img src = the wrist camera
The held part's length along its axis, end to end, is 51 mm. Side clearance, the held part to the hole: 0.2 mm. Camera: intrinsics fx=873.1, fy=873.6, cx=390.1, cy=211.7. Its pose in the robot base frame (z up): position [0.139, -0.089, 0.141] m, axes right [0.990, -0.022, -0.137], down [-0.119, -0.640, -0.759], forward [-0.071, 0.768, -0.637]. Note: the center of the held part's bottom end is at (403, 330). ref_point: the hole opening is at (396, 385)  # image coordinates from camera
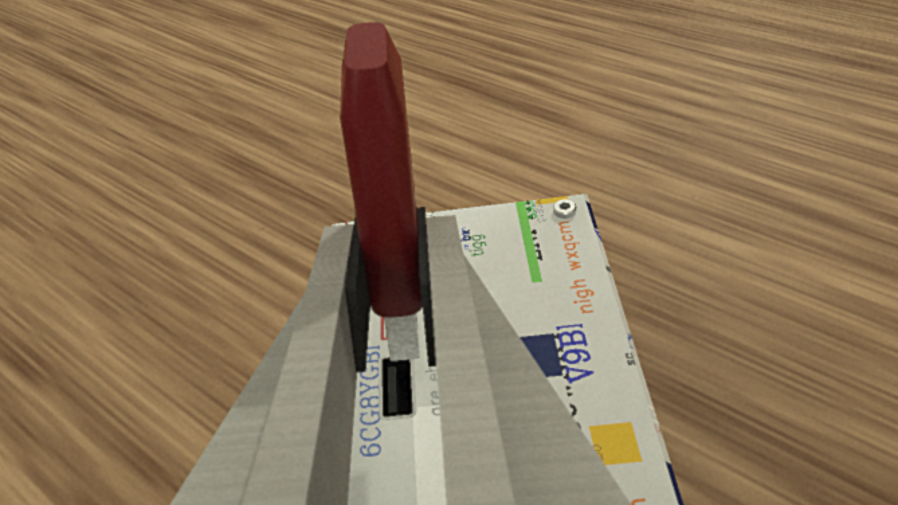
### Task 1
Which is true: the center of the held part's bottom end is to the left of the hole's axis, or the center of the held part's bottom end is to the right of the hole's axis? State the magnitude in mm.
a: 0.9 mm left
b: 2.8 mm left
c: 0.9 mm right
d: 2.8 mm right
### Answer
d
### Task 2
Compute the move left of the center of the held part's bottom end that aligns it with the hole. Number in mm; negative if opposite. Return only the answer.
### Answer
2.8
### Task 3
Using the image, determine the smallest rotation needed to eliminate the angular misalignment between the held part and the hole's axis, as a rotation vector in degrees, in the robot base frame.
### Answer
[-1, -2, 0]
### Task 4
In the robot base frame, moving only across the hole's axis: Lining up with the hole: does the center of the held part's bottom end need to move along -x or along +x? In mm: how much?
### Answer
2.9 mm -x
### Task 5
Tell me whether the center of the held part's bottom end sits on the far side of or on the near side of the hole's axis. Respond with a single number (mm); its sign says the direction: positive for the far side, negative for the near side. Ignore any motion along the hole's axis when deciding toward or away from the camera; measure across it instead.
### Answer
-1.2
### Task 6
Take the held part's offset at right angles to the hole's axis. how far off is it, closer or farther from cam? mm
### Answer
closer, 1.2 mm
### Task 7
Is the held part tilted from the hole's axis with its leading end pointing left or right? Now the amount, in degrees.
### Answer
2° left
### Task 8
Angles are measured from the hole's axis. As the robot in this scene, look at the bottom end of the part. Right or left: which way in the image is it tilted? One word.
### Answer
left
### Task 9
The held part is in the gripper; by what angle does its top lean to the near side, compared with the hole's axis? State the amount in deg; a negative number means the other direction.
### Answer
1
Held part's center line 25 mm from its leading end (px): (387, 209)
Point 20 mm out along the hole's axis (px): (379, 302)
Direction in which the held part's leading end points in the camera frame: [0.10, 0.75, 0.65]
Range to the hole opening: 14.9 cm
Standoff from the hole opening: 14.1 mm
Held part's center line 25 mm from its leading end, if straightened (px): (380, 208)
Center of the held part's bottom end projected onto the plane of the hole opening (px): (414, 387)
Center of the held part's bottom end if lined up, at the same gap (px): (384, 328)
